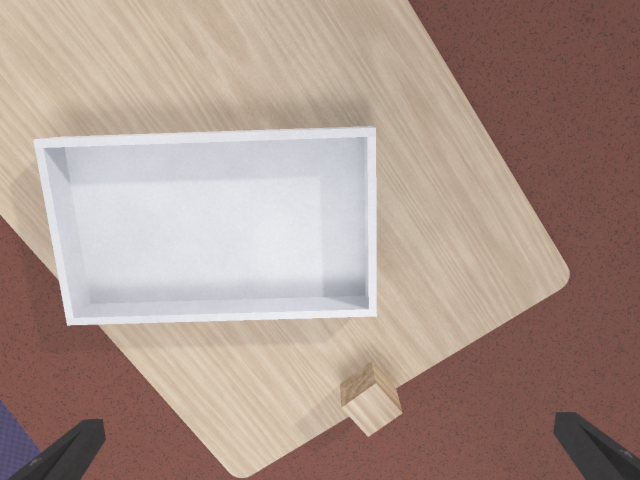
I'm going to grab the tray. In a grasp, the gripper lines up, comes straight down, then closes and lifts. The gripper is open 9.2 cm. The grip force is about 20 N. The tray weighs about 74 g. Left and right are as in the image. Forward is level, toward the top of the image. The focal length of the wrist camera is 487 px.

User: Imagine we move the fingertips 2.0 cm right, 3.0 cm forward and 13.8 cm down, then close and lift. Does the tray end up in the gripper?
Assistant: No

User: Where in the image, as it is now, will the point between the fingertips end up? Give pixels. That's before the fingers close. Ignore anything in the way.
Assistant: (368, 182)

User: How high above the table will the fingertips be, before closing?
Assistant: 2.8 cm

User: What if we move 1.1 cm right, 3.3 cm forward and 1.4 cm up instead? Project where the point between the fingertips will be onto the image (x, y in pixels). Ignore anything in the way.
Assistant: (402, 305)

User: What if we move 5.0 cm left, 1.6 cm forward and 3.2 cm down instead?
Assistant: (134, 293)

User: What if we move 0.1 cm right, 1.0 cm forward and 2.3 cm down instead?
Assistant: (332, 330)

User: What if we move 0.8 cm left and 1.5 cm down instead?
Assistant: (294, 385)
